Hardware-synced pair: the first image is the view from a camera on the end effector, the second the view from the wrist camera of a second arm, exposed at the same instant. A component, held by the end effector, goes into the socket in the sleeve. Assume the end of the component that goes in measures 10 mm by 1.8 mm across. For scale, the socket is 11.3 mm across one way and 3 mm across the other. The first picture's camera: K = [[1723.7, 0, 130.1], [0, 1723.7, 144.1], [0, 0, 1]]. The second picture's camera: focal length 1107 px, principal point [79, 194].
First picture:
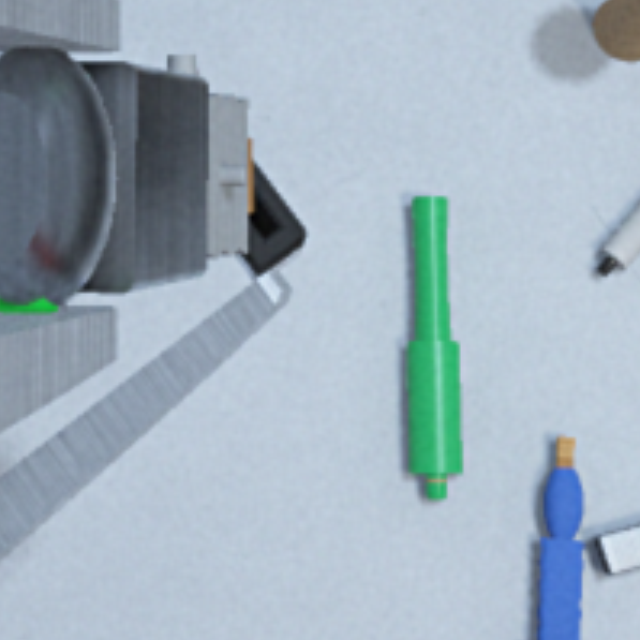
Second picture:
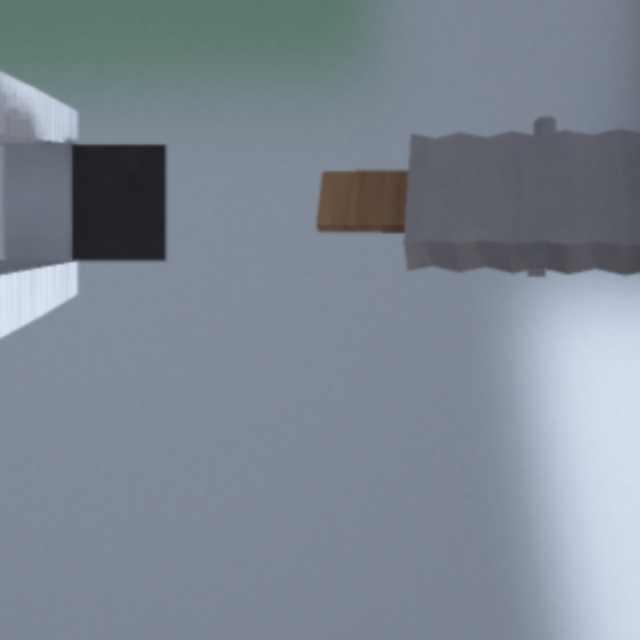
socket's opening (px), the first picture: [249, 202]
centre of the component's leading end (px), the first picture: [246, 175]
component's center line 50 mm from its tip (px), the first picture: [130, 176]
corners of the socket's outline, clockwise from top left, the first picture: [218, 178], [234, 166], [280, 227], [264, 239]
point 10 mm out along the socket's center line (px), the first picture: [250, 190]
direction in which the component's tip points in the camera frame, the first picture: [0.31, 0.01, 0.95]
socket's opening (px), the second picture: [165, 202]
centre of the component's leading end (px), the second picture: [320, 201]
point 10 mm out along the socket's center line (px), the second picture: [232, 202]
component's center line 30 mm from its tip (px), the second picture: [540, 200]
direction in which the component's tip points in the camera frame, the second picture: [-0.93, 0.00, 0.36]
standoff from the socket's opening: 0.0228 m
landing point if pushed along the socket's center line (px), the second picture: [165, 201]
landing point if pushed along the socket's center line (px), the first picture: [244, 204]
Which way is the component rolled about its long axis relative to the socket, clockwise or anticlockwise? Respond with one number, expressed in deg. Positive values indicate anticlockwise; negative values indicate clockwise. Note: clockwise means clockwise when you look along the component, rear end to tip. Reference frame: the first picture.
-38.3
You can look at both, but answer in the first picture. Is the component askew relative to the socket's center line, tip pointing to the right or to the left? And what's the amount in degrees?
right, 15.2°
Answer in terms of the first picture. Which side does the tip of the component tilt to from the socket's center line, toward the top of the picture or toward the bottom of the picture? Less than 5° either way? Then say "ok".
up
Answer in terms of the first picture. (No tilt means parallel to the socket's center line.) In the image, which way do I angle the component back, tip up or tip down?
Tip down
